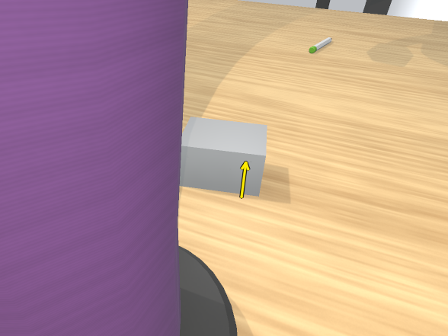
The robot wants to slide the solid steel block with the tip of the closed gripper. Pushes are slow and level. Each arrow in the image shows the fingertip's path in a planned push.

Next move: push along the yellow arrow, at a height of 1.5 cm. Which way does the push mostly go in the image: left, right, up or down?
up

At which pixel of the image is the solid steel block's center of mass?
(223, 155)

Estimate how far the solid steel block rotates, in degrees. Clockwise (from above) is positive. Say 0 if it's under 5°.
-31
